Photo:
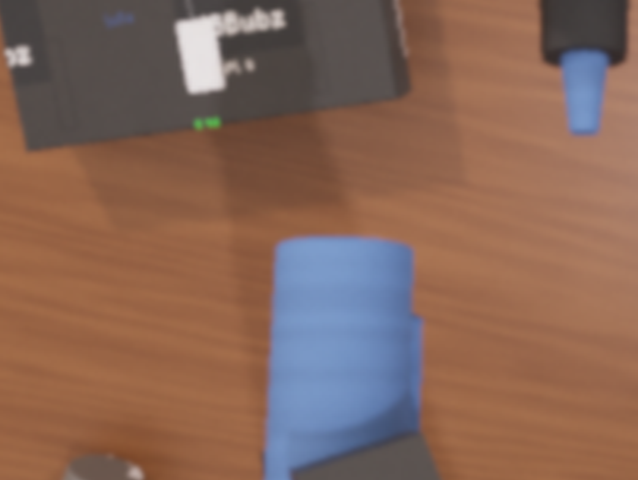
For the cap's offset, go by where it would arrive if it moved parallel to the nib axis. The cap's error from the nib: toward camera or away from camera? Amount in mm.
Toward camera, 11.0 mm.

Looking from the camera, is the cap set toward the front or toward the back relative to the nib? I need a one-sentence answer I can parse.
It is set toward the front.

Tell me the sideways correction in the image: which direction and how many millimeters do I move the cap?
Right, 24.6 mm

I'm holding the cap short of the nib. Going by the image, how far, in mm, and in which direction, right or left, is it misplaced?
24.6 mm, left
